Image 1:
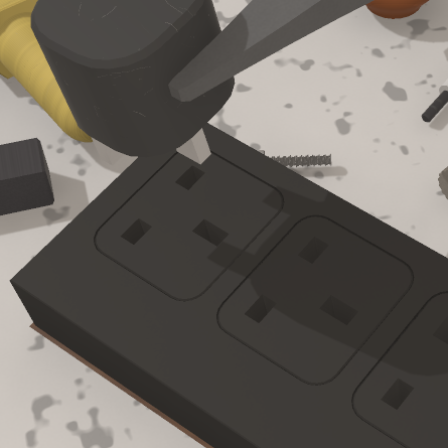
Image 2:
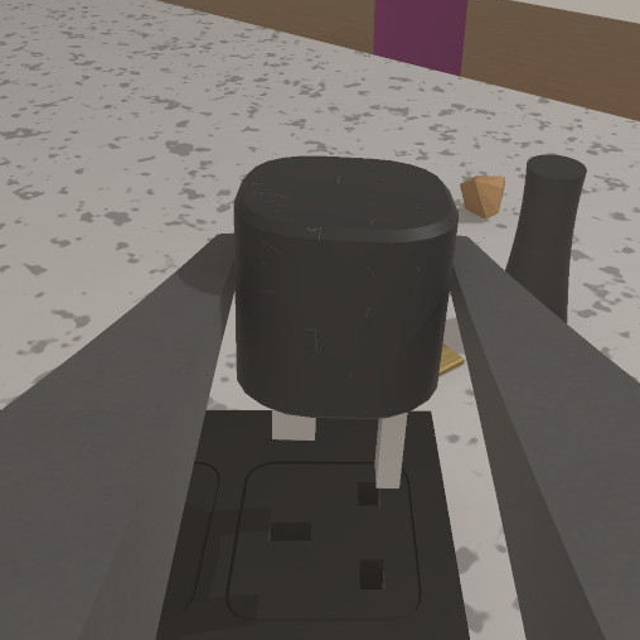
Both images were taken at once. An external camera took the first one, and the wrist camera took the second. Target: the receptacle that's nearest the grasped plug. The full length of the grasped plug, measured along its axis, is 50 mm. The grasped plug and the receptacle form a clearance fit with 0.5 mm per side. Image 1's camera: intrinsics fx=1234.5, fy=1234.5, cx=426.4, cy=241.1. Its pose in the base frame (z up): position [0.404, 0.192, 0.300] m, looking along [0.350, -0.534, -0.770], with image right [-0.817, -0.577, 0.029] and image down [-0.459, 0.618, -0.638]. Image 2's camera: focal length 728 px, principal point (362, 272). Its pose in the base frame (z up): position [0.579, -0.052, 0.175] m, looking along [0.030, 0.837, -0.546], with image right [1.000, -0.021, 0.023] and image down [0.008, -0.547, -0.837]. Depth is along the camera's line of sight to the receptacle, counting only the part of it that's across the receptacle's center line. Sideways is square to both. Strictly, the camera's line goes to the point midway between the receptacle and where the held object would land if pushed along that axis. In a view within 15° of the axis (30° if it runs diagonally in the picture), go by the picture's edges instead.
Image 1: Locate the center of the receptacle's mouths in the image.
(189, 219)

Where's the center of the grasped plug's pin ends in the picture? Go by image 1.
(172, 141)

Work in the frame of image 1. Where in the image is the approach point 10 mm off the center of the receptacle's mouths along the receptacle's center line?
(182, 197)

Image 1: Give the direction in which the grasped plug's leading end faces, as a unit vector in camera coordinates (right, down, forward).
[0.08, 0.57, 0.82]

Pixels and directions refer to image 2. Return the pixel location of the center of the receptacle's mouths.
(325, 531)

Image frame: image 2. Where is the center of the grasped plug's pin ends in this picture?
(333, 436)

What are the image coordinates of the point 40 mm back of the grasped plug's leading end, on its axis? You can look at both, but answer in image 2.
(344, 242)

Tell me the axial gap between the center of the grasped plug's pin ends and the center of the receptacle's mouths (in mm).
28.5 mm

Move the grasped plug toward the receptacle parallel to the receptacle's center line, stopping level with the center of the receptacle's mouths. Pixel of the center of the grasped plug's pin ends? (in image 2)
(333, 544)

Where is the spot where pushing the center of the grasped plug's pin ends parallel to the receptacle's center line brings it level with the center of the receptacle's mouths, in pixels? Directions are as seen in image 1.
(193, 208)

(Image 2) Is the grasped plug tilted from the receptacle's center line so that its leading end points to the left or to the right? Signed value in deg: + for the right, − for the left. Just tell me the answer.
-2

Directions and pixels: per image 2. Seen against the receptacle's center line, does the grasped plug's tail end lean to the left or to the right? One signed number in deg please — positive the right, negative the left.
2

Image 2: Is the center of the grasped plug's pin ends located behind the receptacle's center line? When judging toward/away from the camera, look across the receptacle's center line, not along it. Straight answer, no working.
No

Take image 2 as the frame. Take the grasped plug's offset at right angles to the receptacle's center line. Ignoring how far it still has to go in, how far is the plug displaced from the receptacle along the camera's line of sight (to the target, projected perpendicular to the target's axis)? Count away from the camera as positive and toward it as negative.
-3.6 mm

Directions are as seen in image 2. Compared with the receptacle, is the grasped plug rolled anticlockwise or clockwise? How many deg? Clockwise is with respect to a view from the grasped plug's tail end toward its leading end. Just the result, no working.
0 degrees

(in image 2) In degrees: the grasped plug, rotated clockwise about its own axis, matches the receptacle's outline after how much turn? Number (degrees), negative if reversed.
0

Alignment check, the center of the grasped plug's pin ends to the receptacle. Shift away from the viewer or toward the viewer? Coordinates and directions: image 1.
Toward

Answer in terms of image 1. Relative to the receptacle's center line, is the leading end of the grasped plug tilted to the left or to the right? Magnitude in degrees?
Right, 2 degrees

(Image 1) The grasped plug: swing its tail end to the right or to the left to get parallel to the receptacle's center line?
Right
